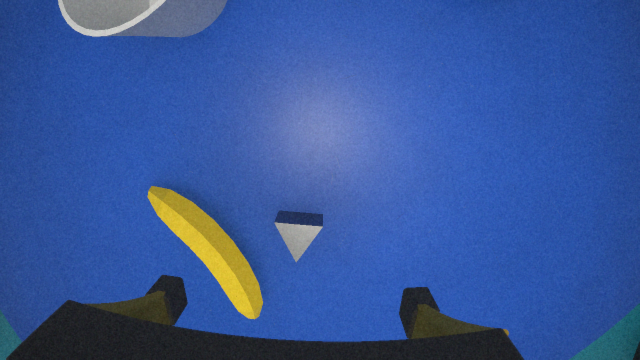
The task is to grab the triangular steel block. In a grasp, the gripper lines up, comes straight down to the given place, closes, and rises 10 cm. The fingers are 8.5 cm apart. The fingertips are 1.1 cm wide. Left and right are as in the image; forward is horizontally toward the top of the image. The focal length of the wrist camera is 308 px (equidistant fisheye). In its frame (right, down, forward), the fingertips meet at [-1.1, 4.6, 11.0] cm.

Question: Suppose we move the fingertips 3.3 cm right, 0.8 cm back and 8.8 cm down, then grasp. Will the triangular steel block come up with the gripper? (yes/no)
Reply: no

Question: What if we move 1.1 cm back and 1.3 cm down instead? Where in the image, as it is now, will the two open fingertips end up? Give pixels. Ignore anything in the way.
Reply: [200, 294] and [390, 303]

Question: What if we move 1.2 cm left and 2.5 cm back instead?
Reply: [173, 333] and [364, 348]

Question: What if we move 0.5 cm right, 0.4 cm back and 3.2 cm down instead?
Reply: [220, 263] and [394, 269]

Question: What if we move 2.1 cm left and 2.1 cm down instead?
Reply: [164, 262] and [343, 275]

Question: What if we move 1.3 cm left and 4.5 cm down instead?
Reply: [196, 243] and [357, 251]

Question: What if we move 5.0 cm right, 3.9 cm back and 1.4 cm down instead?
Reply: [311, 345] and [474, 335]

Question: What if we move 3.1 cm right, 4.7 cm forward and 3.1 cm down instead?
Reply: [267, 159] and [459, 166]

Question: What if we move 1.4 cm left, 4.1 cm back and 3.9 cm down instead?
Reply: [202, 310] and [351, 319]
